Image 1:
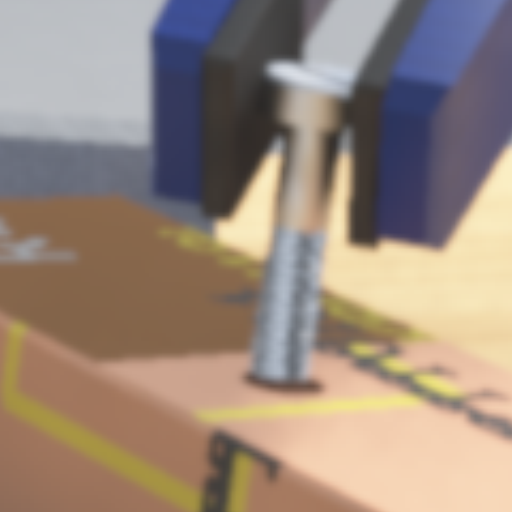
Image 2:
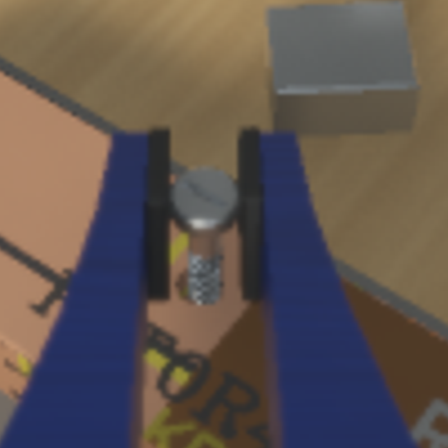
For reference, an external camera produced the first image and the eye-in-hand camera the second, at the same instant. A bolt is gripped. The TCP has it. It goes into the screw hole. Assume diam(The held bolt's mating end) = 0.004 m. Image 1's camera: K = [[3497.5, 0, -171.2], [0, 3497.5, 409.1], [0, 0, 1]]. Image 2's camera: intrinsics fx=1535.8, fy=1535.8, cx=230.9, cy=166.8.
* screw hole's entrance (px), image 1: (283, 382)
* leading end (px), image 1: (278, 374)
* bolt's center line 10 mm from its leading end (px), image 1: (300, 225)
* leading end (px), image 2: (205, 291)
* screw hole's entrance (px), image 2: (199, 284)
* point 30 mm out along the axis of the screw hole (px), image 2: (196, 128)
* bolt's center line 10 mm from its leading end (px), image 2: (204, 244)
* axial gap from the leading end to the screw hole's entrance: 0.2 mm
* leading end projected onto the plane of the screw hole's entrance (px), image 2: (205, 292)
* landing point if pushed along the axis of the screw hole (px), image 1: (277, 376)

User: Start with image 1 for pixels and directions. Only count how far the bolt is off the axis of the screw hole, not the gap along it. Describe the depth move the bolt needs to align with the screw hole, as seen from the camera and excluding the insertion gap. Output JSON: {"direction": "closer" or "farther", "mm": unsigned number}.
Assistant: {"direction": "closer", "mm": 1.2}

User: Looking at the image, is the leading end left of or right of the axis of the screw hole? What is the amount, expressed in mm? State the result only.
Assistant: 0.4 mm left

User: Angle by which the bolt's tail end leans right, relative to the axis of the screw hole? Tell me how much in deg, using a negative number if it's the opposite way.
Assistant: 0

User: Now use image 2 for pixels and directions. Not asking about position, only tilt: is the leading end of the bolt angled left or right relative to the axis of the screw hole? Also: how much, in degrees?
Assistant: 0°
